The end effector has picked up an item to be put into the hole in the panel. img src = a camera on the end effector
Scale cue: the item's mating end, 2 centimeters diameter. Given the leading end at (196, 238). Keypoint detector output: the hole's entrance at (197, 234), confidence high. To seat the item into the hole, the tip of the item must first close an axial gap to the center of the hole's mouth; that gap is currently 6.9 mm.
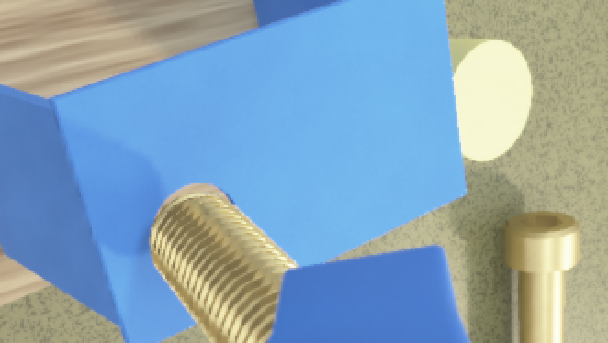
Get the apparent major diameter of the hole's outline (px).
103
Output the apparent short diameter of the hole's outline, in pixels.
87
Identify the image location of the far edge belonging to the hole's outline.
(236, 251)
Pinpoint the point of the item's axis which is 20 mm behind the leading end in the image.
(228, 274)
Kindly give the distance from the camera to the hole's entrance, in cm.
21.8 cm
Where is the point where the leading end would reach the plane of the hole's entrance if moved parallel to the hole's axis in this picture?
(179, 231)
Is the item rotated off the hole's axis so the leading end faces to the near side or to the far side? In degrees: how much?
10.1° to the far side
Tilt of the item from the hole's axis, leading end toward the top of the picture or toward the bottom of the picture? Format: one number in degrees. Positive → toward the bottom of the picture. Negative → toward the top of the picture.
-10.2
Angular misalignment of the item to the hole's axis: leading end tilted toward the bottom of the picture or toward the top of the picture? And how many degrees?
10.2° up
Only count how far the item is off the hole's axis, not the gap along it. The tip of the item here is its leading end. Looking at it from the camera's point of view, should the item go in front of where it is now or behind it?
behind
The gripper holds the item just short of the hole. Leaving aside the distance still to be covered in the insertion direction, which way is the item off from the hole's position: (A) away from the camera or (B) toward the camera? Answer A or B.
B
